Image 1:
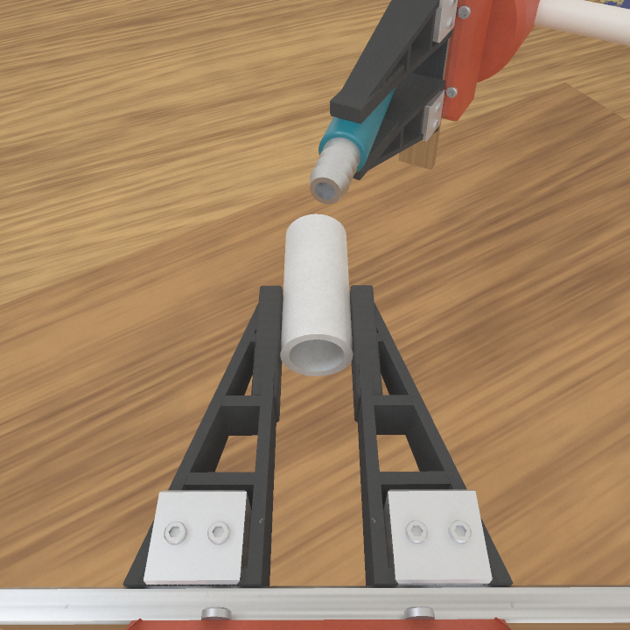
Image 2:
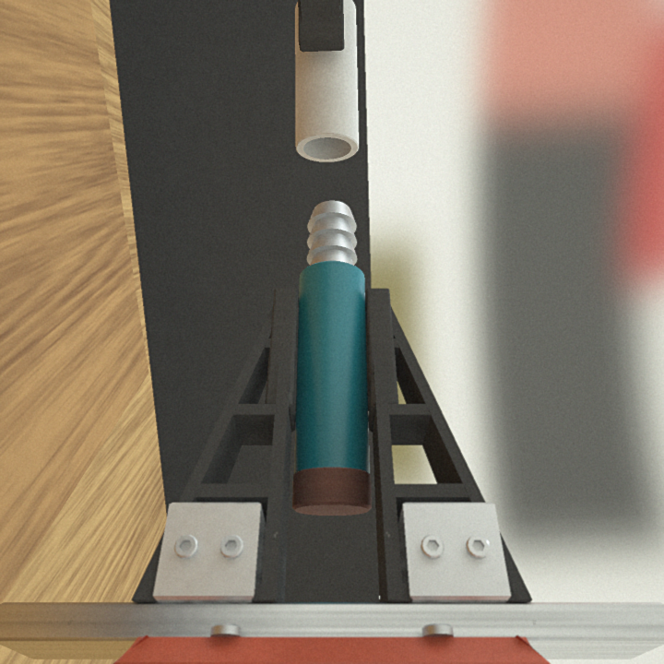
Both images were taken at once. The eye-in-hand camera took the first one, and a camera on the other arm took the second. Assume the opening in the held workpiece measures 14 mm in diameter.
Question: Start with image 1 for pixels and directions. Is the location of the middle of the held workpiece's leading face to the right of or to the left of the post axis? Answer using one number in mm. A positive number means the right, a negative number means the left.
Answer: 3.2
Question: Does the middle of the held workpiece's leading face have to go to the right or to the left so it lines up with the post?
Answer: Left
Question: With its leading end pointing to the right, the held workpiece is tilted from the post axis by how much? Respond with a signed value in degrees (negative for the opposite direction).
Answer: -16
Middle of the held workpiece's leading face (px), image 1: [316, 236]
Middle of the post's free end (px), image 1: [325, 191]
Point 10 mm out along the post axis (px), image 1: [316, 210]
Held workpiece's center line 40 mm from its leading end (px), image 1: [316, 343]
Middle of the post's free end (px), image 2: [332, 212]
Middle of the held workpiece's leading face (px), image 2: [327, 148]
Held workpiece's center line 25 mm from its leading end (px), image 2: [326, 69]
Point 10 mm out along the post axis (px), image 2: [332, 184]
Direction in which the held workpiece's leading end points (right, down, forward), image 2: [0.01, 0.99, -0.14]
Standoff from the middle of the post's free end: 20.5 mm
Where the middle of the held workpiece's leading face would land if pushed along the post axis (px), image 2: [327, 206]
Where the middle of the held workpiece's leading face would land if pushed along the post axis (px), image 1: [334, 195]
